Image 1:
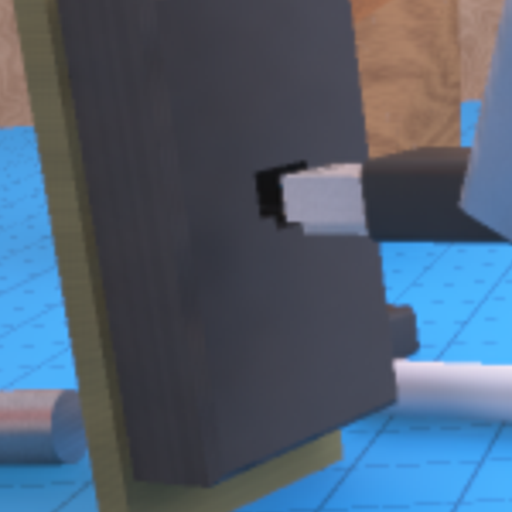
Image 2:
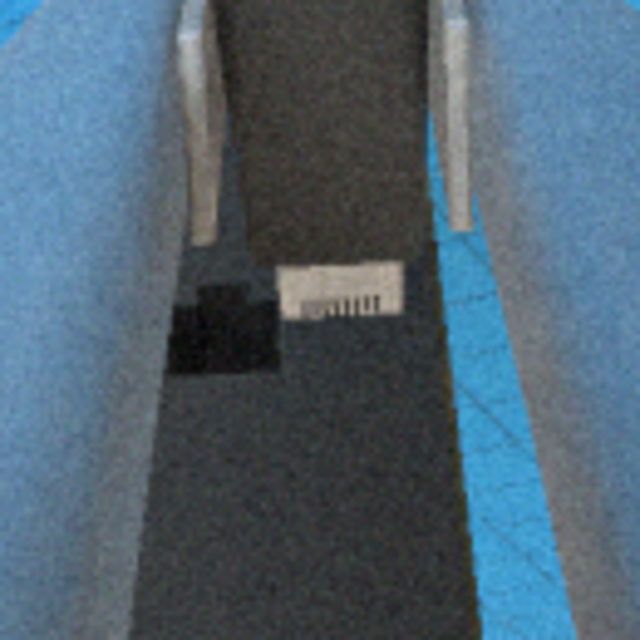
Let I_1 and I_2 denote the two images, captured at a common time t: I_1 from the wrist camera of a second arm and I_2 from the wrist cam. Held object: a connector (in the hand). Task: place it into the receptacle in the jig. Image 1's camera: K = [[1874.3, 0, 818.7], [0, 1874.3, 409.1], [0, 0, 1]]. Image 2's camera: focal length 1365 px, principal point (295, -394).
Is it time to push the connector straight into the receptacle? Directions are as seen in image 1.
Not yet. Shift the connector 13 mm away from the camera. Then push it straight in.
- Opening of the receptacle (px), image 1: (283, 189)
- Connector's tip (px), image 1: (308, 192)
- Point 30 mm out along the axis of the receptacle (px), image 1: (446, 191)
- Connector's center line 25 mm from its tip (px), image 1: (454, 194)
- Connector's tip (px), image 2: (340, 282)
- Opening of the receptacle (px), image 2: (221, 338)
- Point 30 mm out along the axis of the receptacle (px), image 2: (198, 195)
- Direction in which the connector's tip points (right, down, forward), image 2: [0.05, 0.78, 0.62]
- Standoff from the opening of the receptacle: 15 mm
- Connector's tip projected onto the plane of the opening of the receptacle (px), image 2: (343, 350)
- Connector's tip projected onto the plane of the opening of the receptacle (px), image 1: (225, 191)

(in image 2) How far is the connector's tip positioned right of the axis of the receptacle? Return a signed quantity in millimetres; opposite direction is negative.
13

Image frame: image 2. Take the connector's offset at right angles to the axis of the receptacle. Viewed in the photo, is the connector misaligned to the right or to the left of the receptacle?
Right
